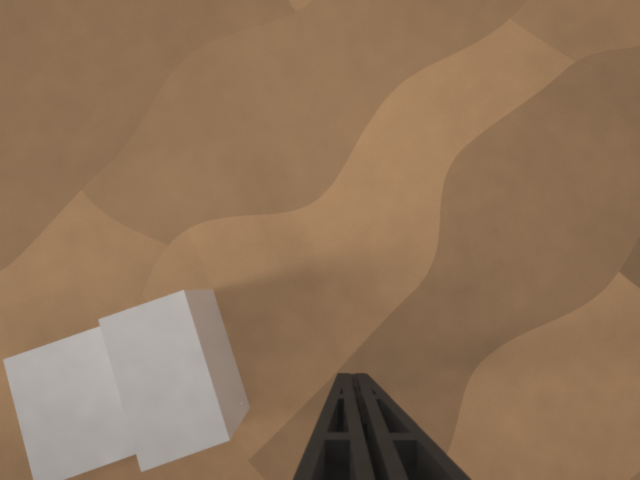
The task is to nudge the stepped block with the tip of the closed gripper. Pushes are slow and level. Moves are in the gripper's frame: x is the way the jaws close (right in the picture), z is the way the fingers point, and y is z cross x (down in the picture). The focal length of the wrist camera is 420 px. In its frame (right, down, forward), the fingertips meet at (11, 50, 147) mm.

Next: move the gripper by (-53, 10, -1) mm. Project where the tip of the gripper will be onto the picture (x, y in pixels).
(200, 413)

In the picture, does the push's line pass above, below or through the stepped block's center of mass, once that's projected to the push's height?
Below it

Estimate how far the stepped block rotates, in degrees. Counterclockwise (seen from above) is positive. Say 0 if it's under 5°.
-19
